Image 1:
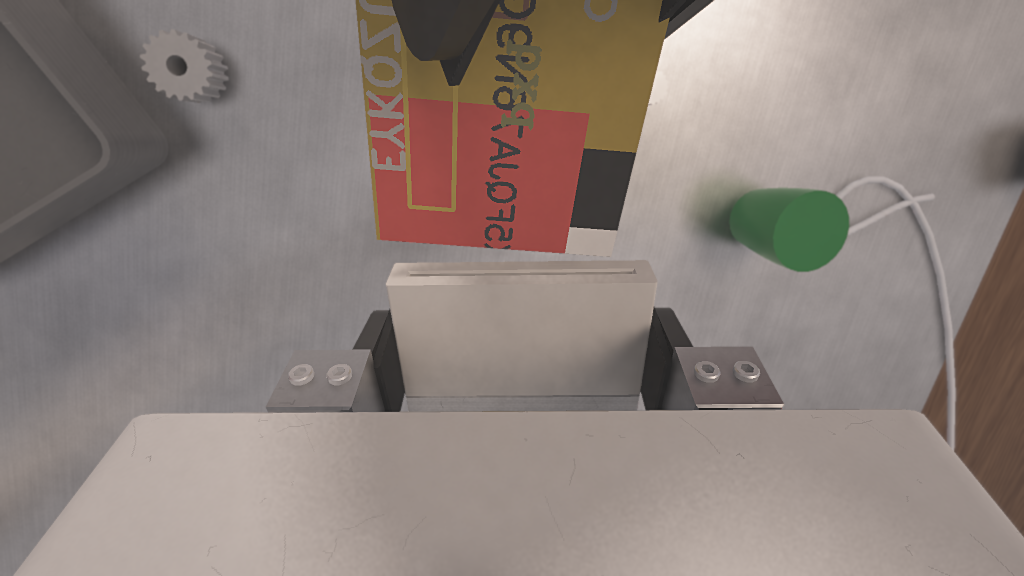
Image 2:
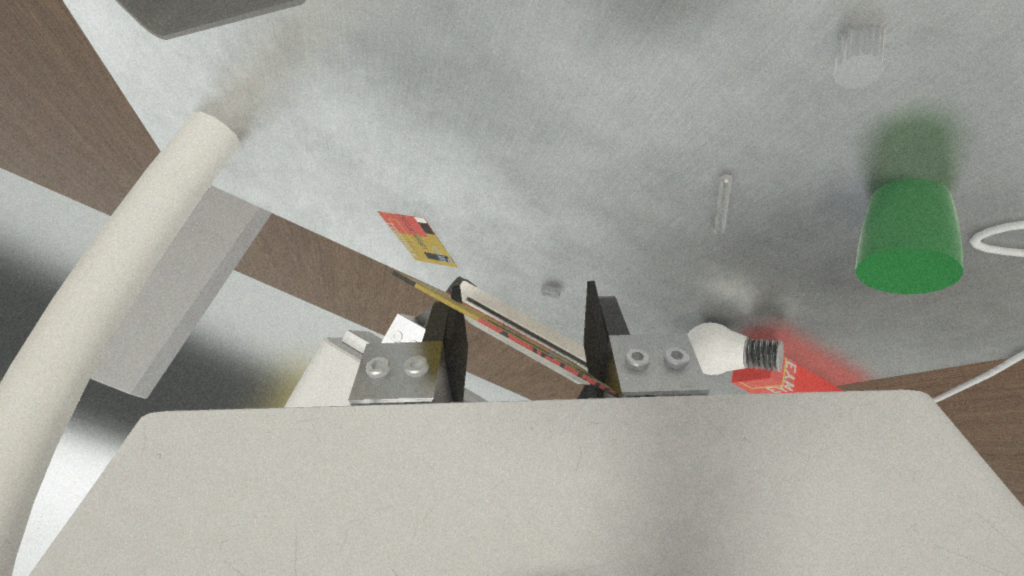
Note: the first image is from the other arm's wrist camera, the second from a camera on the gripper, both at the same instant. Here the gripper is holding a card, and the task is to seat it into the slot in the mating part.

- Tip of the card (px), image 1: (495, 248)
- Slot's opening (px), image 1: (520, 272)
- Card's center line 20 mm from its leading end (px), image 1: (501, 166)
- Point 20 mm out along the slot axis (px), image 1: (520, 194)
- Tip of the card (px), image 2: (509, 327)
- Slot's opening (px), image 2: (526, 331)
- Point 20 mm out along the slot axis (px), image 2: (526, 325)
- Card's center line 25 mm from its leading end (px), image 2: (509, 329)
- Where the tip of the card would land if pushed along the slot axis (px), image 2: (510, 330)
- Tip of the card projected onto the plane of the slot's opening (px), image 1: (496, 278)
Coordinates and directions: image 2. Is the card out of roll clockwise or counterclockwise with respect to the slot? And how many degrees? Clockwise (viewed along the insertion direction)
1° counterclockwise
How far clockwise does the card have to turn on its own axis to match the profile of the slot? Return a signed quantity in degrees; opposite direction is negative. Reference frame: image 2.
1
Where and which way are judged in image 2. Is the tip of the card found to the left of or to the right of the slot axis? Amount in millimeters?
6.5 mm left
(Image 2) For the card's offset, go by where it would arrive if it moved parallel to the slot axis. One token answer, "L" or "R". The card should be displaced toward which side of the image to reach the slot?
R
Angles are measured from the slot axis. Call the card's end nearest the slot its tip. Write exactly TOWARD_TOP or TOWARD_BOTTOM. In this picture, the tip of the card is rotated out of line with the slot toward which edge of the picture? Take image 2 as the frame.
TOWARD_TOP
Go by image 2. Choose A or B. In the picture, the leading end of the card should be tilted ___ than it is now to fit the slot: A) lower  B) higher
A
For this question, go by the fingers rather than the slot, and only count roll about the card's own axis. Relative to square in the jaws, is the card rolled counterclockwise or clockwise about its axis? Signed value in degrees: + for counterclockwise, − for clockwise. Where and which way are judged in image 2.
-31
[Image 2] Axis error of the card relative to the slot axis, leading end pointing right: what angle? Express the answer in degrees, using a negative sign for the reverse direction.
-3
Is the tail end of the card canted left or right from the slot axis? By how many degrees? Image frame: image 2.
3° right
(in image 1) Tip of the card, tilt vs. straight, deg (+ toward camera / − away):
-5°
